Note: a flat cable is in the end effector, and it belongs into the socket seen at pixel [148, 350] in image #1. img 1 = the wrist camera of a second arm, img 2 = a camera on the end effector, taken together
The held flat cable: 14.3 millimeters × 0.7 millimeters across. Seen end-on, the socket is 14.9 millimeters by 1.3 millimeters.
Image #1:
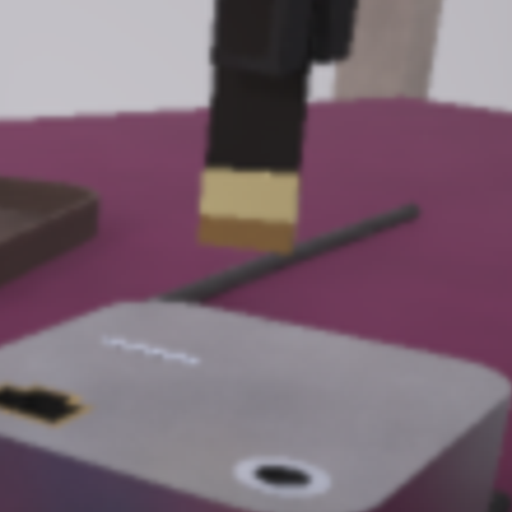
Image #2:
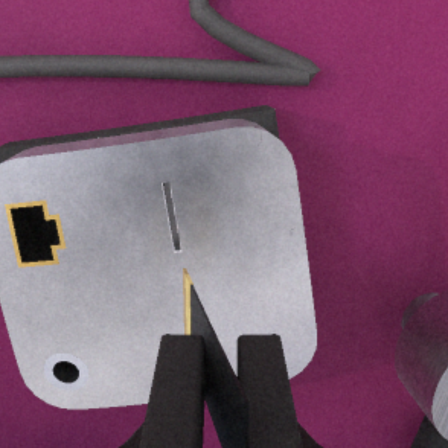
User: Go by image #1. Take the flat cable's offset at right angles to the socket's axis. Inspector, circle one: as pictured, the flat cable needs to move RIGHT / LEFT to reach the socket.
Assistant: Left
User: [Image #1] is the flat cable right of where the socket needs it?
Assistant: yes
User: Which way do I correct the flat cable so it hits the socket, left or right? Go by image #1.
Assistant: left
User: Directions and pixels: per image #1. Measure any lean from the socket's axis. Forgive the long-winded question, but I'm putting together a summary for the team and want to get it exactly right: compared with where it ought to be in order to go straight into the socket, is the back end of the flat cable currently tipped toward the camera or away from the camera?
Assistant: Away
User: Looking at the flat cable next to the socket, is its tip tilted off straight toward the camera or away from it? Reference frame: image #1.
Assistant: Its tip is tilted off toward the camera.
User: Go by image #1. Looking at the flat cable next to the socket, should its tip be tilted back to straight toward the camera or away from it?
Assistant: Its tip should be tilted back away from the camera.
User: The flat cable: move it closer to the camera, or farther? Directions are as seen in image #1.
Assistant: Farther
